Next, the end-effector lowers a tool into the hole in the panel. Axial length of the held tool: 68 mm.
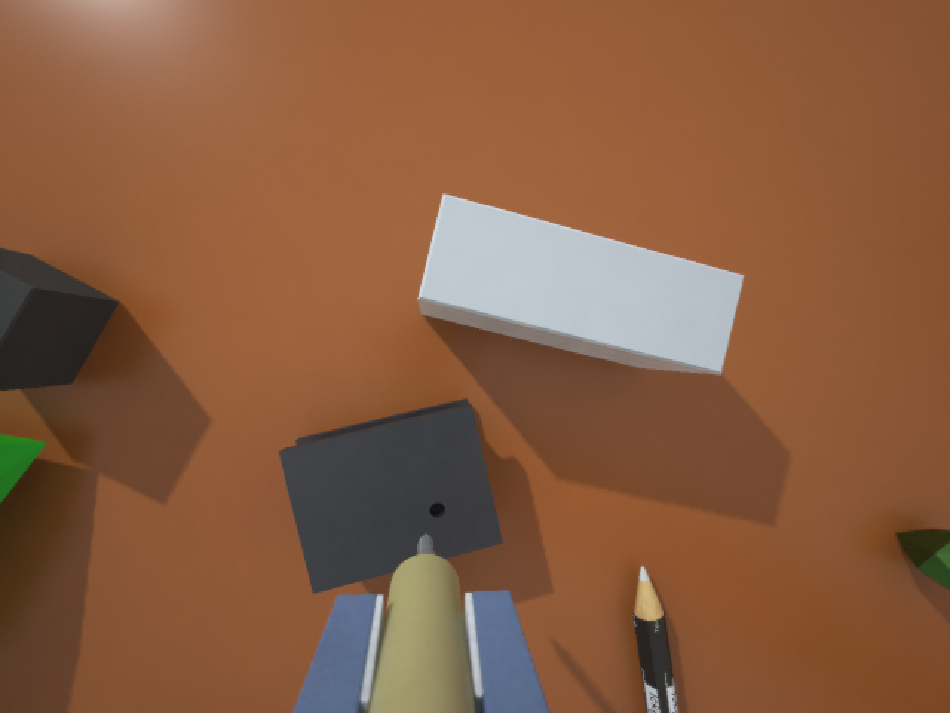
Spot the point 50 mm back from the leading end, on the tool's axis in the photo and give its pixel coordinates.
[422, 704]
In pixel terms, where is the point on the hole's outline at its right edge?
[445, 509]
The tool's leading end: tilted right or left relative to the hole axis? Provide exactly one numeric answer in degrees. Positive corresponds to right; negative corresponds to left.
0
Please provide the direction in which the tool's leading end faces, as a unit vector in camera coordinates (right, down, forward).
[-0.10, -0.01, 1.00]
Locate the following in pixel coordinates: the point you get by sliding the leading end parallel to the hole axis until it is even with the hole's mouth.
[426, 505]
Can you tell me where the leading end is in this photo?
[426, 534]
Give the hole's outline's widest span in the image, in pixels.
16 px
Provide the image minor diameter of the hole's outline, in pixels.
15 px
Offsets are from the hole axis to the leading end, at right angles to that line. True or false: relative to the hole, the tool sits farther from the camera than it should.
False
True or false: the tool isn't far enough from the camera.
True
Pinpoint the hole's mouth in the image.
[437, 510]
